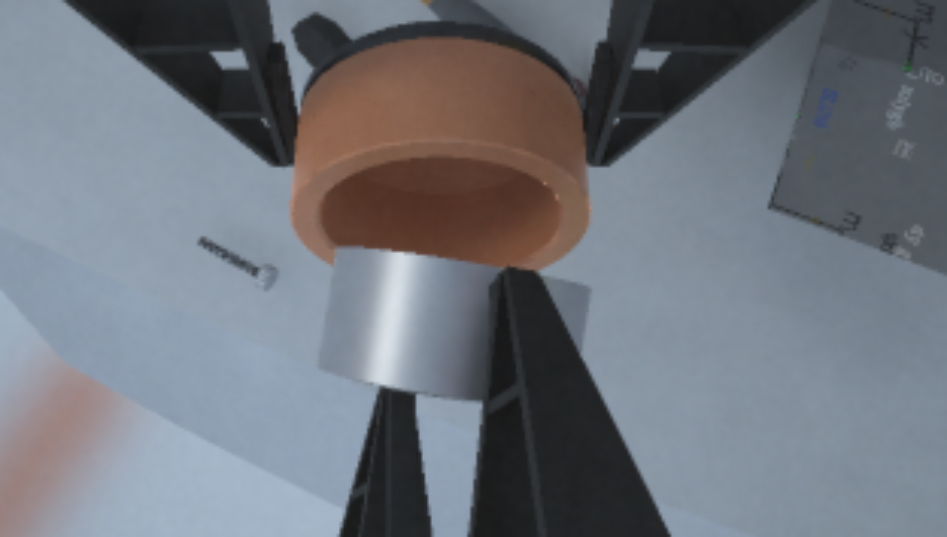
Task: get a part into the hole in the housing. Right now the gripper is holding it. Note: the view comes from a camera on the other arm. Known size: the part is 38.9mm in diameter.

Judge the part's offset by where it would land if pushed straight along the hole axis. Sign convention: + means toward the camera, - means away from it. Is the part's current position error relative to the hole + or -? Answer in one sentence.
The error is +.

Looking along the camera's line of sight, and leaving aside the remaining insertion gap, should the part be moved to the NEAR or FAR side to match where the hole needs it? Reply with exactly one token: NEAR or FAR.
FAR

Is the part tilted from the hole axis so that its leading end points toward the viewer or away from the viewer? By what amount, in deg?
23 degrees toward

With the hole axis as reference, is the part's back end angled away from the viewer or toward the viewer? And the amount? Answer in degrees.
23 degrees away

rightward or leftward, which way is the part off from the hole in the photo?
rightward

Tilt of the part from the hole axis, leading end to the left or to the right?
Right

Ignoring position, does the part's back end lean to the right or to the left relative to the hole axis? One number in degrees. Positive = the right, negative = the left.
-10
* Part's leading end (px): (463, 269)
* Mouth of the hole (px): (440, 225)
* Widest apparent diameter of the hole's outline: 242 px
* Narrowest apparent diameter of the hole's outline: 119 px
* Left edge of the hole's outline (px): (320, 226)
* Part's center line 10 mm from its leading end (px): (453, 335)
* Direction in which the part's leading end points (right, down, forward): [0.16, -0.98, 0.10]
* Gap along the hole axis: 11.1 mm
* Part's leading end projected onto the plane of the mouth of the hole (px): (463, 206)
